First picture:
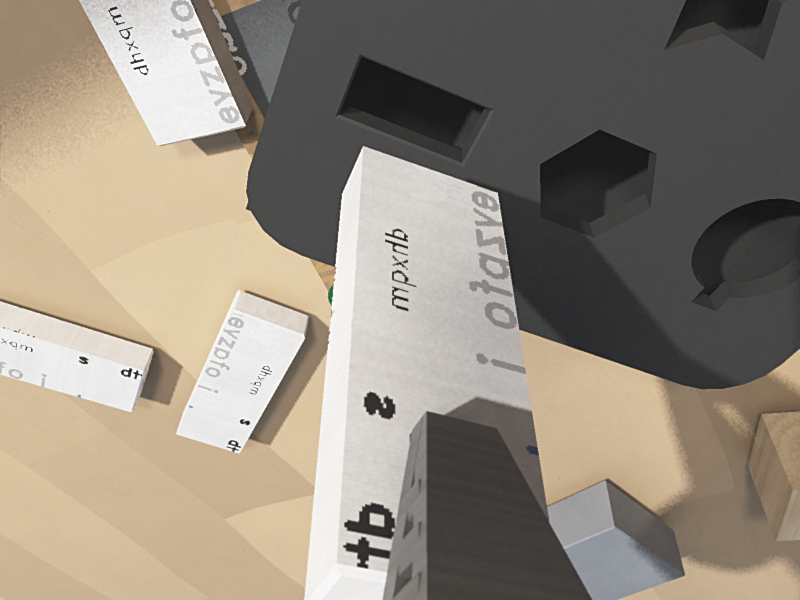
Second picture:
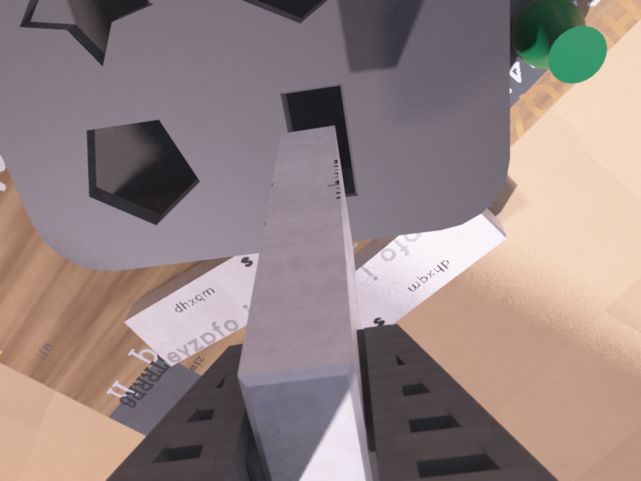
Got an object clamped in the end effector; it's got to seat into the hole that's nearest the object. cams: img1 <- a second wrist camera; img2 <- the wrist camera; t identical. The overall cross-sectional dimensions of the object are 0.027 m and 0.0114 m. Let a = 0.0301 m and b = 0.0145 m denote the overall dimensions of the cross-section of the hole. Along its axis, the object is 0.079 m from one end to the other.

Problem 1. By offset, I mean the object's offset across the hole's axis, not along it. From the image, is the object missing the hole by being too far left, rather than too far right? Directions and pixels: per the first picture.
No
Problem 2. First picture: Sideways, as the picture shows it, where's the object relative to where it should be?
Too far right
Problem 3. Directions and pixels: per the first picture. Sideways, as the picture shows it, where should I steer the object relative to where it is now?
Further left
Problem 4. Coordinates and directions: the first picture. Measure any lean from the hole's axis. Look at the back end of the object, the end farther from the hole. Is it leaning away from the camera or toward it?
Away
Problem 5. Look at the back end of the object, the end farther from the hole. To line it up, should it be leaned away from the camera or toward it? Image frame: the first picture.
Toward it
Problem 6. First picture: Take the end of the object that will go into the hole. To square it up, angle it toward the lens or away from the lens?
Away from the lens
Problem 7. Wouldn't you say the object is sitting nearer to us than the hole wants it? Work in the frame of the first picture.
No
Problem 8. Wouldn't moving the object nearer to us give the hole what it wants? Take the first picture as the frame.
Yes
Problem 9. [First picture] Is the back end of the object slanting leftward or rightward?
It slants rightward.
